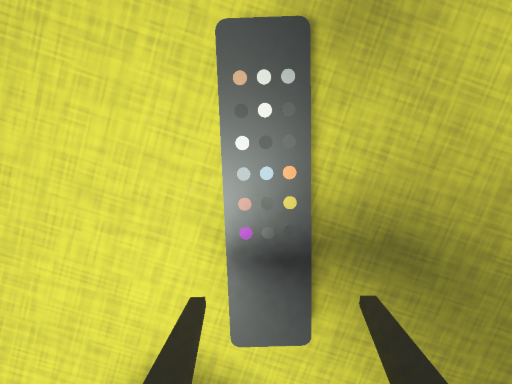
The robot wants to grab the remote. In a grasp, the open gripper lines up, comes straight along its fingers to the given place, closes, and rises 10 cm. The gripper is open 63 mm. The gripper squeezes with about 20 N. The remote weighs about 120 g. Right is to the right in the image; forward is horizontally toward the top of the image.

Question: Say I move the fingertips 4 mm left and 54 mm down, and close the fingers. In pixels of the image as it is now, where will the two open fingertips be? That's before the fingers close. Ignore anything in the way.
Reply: (214, 253) and (320, 252)

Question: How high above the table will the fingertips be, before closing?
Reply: 5 mm

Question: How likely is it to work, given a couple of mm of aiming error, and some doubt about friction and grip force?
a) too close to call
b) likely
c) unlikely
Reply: b

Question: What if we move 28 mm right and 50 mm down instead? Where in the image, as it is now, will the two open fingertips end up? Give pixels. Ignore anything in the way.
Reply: (269, 256) and (378, 255)

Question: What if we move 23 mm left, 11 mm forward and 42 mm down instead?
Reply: (176, 242) and (292, 241)
